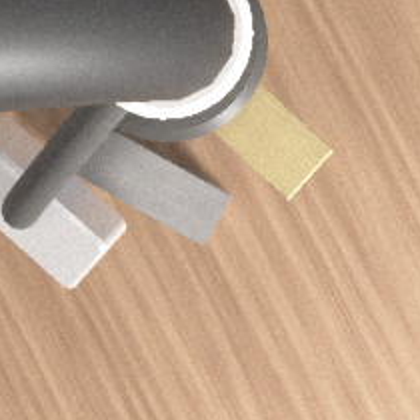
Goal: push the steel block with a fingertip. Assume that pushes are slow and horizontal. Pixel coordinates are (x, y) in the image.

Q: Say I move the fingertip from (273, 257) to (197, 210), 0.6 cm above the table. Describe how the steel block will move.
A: It slides along with almost no turn.
